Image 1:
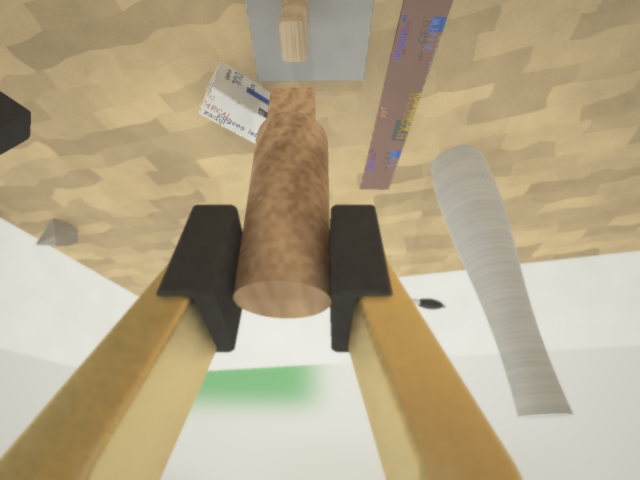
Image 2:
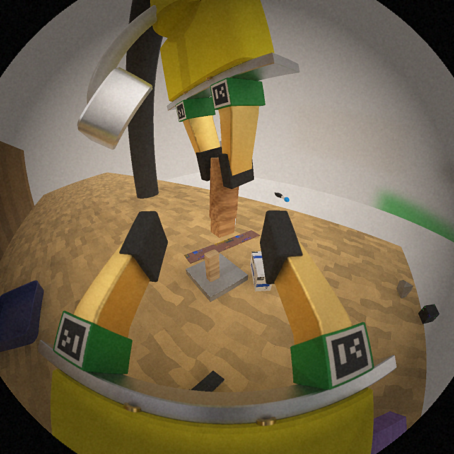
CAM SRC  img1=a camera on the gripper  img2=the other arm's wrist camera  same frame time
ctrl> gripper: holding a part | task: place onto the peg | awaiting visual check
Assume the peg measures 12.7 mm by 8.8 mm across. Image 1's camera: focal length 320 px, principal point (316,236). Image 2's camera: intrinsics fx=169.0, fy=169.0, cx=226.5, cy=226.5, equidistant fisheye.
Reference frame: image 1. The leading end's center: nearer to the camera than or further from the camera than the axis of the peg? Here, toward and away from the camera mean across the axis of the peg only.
further
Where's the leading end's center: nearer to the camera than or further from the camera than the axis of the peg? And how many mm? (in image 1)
further, 13 mm
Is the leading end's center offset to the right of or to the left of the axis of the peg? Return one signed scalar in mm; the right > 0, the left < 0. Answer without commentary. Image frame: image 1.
2
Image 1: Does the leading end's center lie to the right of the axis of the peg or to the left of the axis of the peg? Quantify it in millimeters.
right, 2 mm
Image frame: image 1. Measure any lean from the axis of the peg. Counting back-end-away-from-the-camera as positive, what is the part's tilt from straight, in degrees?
3 degrees
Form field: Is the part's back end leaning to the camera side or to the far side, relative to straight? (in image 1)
The back end leans 3° to the far side.
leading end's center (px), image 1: (294,111)
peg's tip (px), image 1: (293,42)
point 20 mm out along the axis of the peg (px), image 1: (291,75)
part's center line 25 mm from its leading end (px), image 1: (291,167)
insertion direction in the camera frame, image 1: [0.00, -0.83, 0.56]
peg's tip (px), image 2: (211,253)
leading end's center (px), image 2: (222,232)
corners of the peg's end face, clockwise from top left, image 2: (203,253), (214,249), (219,253), (208,258)
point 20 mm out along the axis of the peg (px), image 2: (210,235)
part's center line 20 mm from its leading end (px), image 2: (223,212)
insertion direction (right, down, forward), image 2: [0.00, 0.88, 0.47]
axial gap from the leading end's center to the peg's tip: 18 mm
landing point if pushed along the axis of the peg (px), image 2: (222,248)
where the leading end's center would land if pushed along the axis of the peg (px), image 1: (296,80)
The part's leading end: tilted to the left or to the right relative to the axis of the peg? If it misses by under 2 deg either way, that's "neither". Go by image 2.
left
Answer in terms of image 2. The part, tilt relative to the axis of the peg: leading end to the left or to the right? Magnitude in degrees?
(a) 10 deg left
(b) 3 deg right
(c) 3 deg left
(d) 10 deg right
c
